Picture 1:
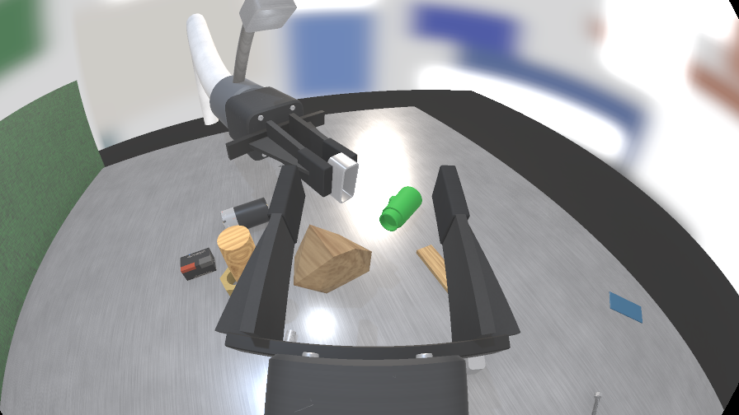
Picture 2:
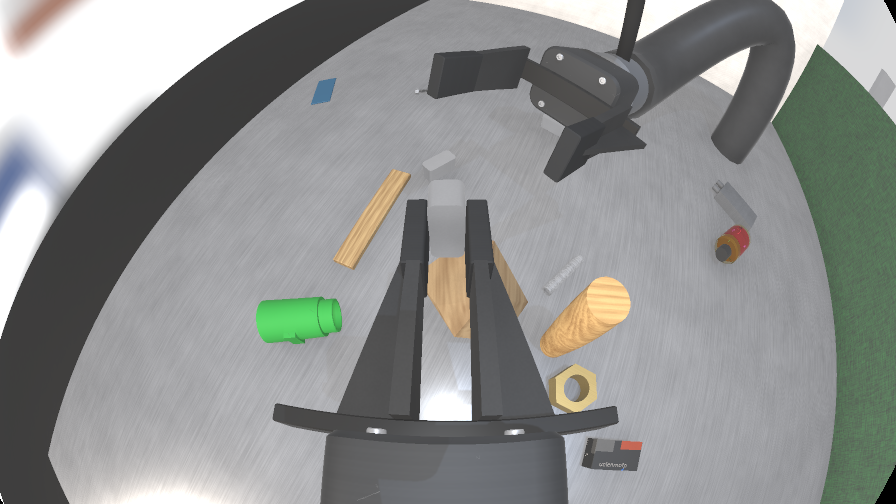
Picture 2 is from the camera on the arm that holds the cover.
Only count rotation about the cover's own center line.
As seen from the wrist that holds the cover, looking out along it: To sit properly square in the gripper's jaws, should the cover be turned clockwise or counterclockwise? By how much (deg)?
clockwise, 1.4°

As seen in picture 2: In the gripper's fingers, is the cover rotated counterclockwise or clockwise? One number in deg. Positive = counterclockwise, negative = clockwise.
+1.4
